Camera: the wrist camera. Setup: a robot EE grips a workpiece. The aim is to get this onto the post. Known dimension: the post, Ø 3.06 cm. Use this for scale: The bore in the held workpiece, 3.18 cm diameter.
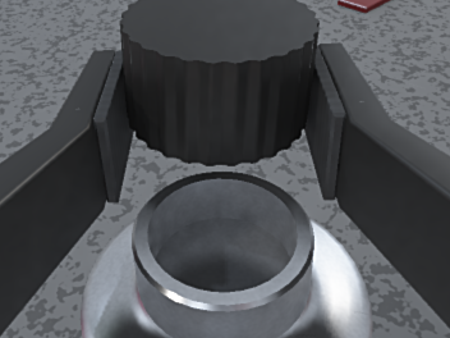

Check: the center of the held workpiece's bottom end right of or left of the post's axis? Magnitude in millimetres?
Left, 0.5 mm
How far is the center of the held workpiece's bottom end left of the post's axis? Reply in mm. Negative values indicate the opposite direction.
+0.5
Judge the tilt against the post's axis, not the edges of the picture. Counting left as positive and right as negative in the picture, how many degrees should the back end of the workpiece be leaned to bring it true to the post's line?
3°
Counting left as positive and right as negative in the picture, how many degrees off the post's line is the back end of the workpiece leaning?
-3°
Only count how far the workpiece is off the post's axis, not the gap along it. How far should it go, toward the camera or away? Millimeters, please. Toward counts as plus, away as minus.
+27.7 mm
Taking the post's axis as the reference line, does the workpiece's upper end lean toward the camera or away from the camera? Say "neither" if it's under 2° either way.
neither
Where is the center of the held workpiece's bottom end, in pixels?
(216, 110)
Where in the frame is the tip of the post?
(221, 228)
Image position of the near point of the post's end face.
(223, 304)
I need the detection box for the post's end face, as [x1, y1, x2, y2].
[135, 171, 310, 304]
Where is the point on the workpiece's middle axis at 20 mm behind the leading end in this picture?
(218, 20)
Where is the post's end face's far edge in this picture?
(220, 171)
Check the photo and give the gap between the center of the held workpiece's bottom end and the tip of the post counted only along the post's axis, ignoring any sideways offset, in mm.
5.3 mm
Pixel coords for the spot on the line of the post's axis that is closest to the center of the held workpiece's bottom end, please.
(221, 205)
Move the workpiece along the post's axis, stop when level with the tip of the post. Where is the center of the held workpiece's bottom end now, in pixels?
(216, 130)
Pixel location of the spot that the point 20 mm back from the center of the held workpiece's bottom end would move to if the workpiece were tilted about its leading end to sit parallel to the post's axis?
(213, 21)
